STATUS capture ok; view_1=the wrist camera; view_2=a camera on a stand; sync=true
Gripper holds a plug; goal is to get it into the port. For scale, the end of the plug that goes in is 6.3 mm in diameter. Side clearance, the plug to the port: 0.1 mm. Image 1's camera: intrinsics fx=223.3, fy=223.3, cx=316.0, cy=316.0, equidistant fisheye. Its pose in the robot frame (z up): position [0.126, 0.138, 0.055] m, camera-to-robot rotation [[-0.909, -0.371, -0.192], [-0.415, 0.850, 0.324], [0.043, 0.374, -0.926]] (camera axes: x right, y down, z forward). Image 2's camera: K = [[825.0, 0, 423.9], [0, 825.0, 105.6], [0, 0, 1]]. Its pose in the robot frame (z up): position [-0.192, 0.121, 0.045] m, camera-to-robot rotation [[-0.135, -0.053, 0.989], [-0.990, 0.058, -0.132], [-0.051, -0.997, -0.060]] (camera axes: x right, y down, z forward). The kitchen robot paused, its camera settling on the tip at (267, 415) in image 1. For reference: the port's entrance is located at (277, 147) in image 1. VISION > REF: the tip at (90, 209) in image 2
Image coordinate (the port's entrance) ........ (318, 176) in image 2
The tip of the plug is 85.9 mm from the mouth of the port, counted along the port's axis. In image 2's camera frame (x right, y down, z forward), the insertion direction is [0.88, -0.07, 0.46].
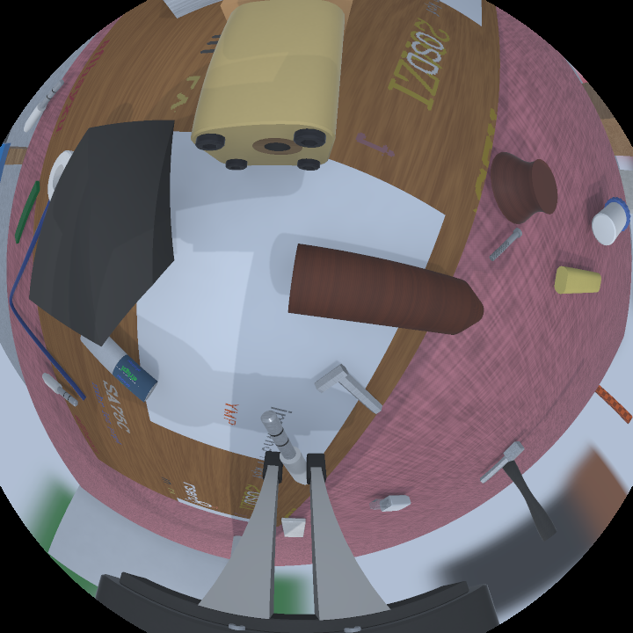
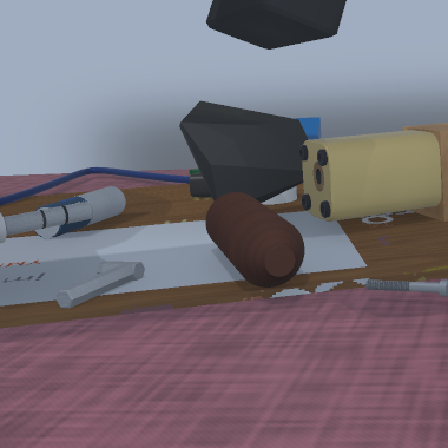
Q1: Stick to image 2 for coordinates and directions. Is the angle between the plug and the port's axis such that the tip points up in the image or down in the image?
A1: up
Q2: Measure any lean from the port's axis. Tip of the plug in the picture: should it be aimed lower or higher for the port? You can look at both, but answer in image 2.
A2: lower
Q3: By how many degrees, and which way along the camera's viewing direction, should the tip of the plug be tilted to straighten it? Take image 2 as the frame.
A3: 16° toward the camera
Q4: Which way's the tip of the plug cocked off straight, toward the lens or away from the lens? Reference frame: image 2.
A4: Away
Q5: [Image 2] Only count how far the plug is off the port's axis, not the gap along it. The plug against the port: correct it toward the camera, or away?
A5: toward the camera
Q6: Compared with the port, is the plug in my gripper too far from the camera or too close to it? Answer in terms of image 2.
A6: It's too far from the camera.
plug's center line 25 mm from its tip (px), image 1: (286, 449)
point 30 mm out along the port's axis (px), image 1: (268, 262)
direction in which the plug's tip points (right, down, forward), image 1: [-0.21, -0.89, -0.40]
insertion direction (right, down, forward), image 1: [0.08, -0.93, -0.37]
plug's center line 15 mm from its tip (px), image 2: (47, 218)
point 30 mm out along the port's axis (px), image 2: (245, 185)
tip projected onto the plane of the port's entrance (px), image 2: (317, 182)
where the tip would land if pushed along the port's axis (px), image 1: (271, 150)
